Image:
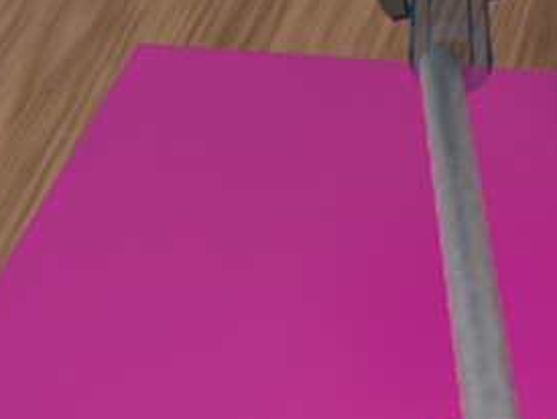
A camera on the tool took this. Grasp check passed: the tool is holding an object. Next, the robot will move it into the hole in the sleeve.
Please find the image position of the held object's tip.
(439, 65)
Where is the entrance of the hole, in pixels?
(450, 60)
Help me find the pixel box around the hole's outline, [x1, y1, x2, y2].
[428, 39, 473, 80]
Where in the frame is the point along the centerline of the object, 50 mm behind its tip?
(473, 293)
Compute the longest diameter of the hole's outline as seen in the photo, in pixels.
45 px
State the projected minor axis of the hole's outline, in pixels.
41 px
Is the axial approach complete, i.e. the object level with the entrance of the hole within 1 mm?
yes
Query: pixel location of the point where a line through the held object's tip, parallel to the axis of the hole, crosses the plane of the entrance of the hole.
(439, 64)
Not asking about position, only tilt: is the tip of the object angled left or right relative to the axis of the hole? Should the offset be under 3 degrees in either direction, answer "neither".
left
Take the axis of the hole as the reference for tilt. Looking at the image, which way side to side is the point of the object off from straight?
Left
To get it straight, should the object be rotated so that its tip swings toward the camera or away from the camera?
Toward the camera
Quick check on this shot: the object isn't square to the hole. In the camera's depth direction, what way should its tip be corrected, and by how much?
Toward the camera, 5°
